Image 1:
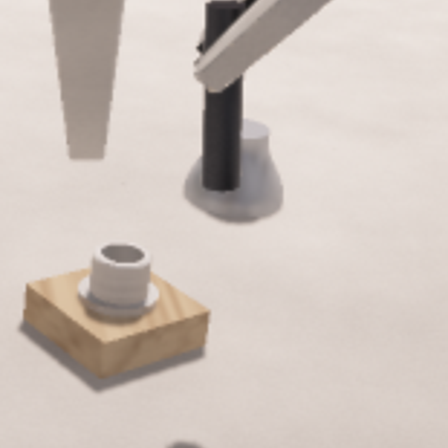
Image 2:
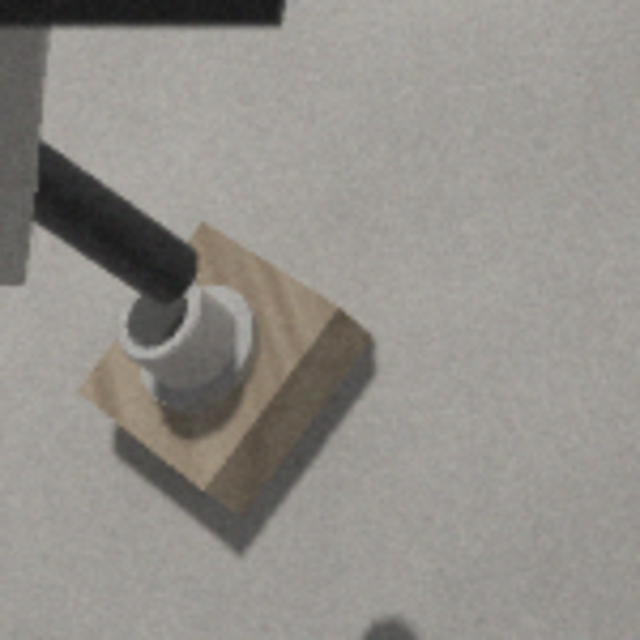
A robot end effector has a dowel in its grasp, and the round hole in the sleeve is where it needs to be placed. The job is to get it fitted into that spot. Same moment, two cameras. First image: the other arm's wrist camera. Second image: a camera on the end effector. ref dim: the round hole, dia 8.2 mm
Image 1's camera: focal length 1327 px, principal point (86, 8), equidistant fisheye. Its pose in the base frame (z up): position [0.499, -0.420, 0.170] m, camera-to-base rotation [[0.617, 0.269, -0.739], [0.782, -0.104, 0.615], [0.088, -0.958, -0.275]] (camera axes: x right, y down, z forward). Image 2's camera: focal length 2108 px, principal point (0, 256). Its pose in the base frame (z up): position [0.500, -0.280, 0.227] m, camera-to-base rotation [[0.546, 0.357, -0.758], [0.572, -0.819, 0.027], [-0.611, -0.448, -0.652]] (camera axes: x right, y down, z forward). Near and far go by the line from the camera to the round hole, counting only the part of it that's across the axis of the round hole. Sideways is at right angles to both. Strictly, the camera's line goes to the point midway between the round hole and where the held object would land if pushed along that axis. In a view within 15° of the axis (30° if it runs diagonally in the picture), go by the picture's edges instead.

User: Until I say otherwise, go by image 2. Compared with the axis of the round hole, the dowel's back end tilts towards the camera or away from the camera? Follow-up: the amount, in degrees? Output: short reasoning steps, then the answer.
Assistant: Tip at (172, 274)
10 mm back along its center line: (105, 227)
If it were straight, that would be at (113, 227)
The difference has a component of 6.7 px away from the camera
At about 7.16 px/mm, that's 6.7 / 7.16 = 0.9 mm
Its back end leans asin(0.9 / 10) = 5° that way, so its tip points towards the camera
=> 5 degrees away
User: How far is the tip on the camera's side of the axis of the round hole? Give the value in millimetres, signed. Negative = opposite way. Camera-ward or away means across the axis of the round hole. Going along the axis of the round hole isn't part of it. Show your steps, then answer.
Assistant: Image 2: tip at (172, 274), round hole at (156, 315)
Image 1: tip at (220, 184), round hole at (122, 253)
Let g be the gap along the axis, d the offset away from image 2's camera, and s the offset downward in image 2
s ≈ -4.4 mm
In image 2 it looks 1.2 mm out along the axis: 0.71 g + 0.71 d + 0.01 s = 1.2
In image 1 it looks 15.5 mm across the axis (right is positive): -0.62 d - 0.79 s = 15.5
Solving: g = 21.1 mm, d = -19.4 mm
=> 19.4
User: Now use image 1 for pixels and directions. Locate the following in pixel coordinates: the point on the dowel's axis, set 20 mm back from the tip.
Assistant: (223, 72)
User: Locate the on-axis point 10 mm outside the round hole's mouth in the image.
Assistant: (128, 205)
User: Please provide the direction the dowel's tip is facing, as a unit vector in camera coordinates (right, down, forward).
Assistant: [0.00, 0.97, 0.23]
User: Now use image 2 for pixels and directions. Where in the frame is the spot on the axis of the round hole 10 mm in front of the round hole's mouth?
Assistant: (104, 275)
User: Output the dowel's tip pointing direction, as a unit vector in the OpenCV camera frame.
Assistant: [0.68, 0.45, 0.58]
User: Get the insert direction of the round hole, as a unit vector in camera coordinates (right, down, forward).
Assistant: [0.61, 0.45, 0.65]
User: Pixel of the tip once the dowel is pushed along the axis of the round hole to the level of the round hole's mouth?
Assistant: (286, 365)
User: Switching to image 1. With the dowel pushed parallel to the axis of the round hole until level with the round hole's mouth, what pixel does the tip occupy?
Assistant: (205, 293)
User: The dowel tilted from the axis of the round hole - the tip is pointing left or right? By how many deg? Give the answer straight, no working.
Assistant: 6 degrees right
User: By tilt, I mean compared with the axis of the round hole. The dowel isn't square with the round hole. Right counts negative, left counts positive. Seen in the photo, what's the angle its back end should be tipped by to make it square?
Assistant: -6°
